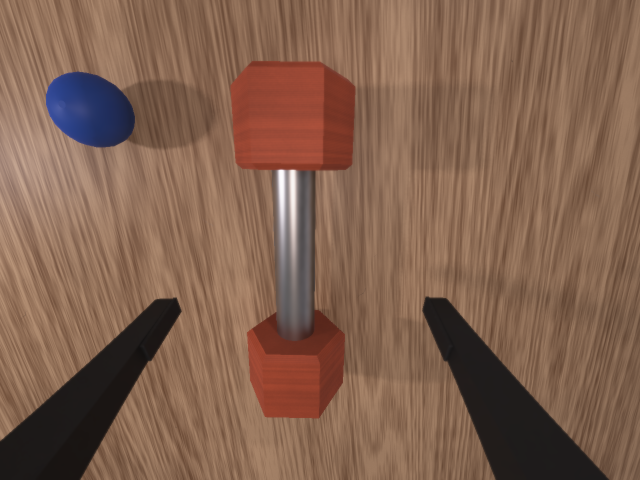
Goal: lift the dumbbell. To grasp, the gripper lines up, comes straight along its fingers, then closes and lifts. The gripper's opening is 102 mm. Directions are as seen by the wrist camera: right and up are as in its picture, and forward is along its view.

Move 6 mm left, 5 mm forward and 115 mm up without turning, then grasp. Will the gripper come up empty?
Yes
